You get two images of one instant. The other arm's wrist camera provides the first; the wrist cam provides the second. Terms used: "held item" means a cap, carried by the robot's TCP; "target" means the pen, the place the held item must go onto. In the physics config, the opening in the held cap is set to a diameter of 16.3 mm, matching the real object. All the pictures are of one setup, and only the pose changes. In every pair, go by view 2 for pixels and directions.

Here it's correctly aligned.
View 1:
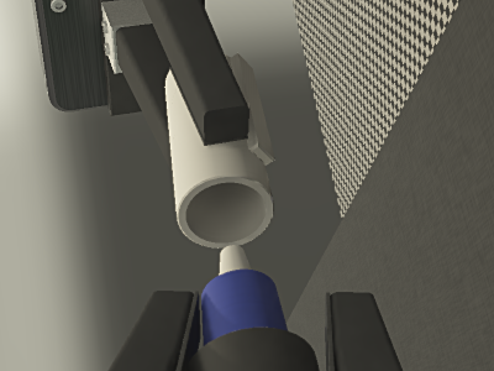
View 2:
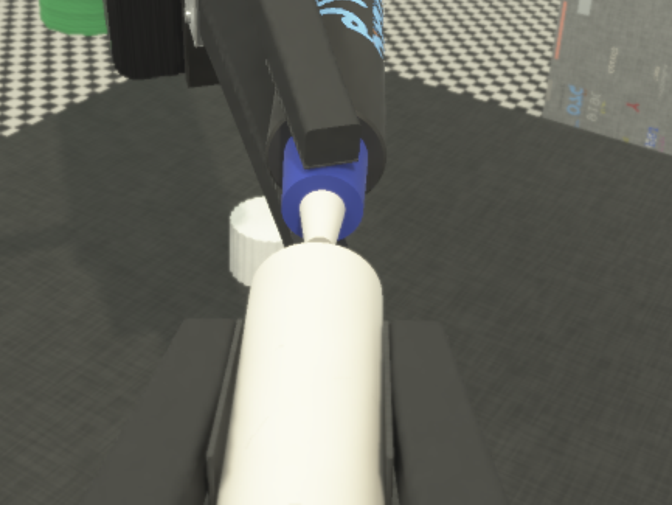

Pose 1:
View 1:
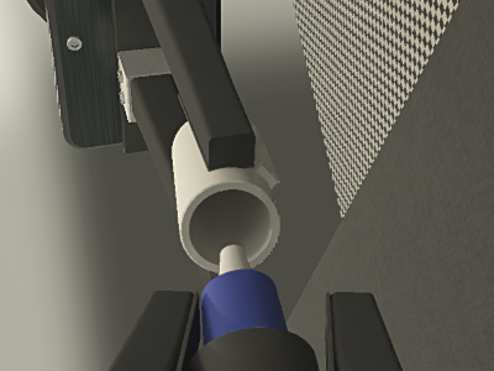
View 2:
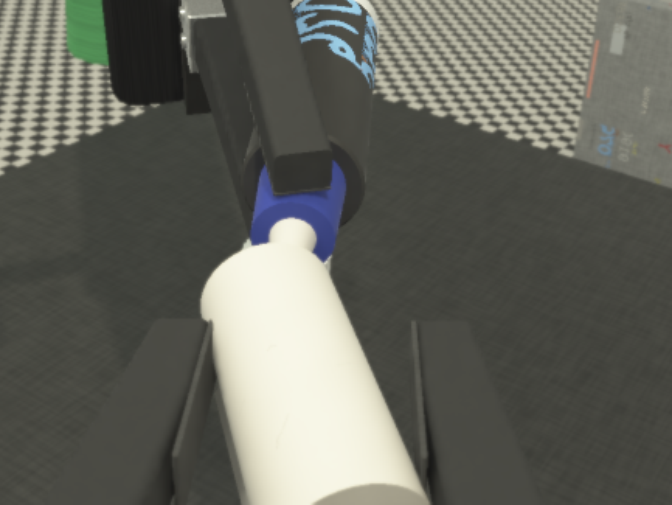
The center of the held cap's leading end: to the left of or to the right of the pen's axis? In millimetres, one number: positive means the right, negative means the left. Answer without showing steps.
-2
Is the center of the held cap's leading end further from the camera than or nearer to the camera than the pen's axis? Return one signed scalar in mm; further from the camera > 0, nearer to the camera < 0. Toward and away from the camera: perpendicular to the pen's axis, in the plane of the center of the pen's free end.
+1
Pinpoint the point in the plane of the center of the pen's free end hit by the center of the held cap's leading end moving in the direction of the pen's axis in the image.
(270, 278)
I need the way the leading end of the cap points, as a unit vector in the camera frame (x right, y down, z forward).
[-0.30, -0.47, 0.83]

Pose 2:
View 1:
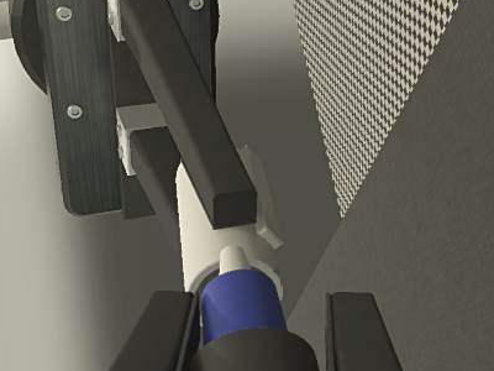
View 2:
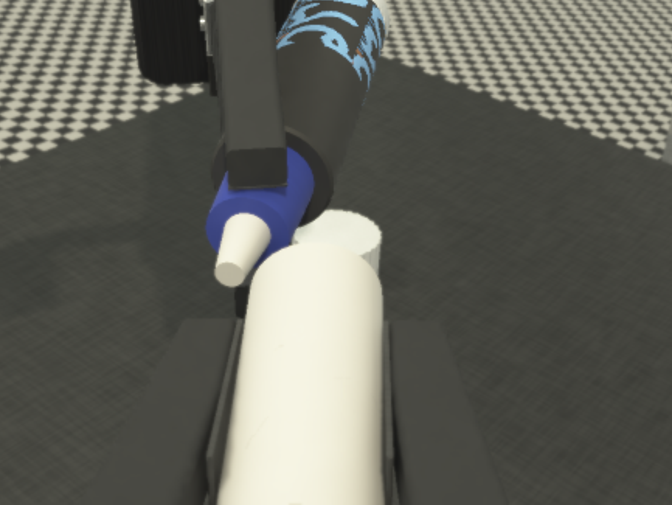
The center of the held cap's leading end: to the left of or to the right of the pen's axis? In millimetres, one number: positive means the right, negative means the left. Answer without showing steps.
+13
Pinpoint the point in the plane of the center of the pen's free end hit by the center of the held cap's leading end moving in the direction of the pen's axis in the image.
(318, 288)
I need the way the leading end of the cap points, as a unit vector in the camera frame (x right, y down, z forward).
[-0.01, -0.50, 0.86]
